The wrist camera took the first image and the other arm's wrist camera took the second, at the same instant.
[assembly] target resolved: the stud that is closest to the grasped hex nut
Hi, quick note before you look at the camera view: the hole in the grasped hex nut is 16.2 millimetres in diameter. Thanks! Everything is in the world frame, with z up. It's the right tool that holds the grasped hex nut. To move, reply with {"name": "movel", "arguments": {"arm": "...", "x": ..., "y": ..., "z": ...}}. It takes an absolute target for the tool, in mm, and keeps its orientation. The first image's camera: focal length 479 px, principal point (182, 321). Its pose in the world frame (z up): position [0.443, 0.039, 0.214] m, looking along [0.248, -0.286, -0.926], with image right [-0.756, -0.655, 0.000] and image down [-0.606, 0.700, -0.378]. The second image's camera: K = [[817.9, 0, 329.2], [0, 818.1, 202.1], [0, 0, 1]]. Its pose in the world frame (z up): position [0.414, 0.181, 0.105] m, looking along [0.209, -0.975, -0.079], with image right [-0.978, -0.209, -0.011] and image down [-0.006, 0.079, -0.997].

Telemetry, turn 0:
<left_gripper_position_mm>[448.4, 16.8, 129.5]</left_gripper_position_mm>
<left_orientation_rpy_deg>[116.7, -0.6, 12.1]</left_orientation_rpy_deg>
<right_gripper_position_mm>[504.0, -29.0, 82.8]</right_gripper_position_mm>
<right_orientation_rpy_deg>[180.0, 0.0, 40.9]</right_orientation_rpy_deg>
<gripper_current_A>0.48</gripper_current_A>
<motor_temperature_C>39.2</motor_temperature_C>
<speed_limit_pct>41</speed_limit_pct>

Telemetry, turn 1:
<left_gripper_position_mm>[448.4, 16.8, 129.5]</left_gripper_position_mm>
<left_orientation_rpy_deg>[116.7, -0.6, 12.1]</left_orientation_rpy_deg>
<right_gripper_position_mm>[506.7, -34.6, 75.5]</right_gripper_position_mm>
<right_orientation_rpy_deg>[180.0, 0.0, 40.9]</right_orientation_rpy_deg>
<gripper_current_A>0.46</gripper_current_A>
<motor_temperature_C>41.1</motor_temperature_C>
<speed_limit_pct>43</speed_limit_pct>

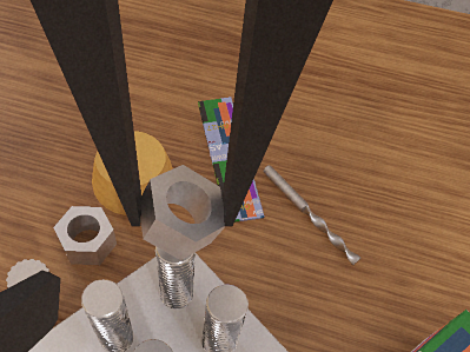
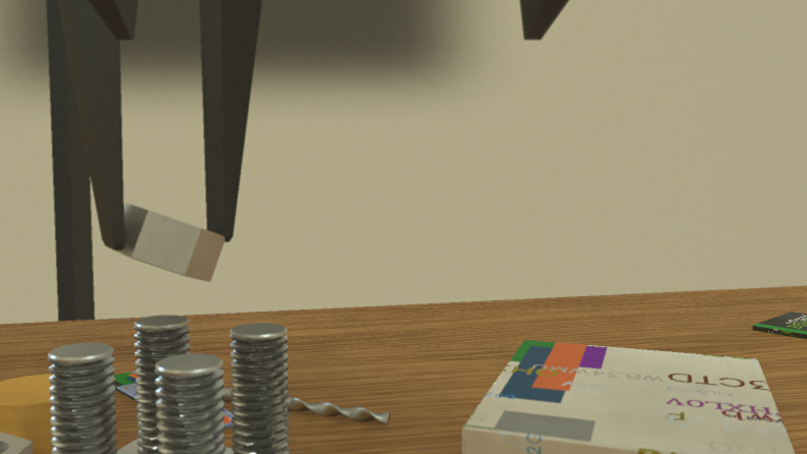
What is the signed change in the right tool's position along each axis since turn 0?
[2.7, -5.6, -7.3]

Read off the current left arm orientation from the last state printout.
[116.7, -0.6, 12.1]

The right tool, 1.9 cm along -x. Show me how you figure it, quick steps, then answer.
Now at [506.7, -34.6, 75.5]
Move by [-19.0, 0.0, 0.0]
x: 506.7 - 19.0 = 487.7
y: -34.6 + 0.0 = -34.6
z: 75.5 + 0.0 = 75.5
Final answer: {"name": "movel", "arguments": {"arm": "right", "x": 487.7, "y": -34.6, "z": 75.5}}
